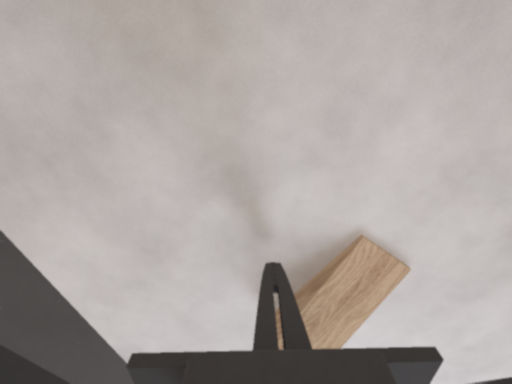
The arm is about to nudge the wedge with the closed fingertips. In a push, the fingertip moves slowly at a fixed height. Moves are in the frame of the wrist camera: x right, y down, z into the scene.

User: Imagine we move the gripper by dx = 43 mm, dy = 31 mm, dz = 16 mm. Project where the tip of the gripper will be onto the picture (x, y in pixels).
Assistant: (329, 301)

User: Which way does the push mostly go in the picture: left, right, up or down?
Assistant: right

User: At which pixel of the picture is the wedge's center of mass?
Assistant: (324, 313)

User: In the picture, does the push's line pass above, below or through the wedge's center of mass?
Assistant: Above it

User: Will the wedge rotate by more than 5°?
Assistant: Yes

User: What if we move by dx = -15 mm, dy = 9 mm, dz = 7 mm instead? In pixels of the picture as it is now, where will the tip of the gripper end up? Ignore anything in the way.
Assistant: (250, 276)
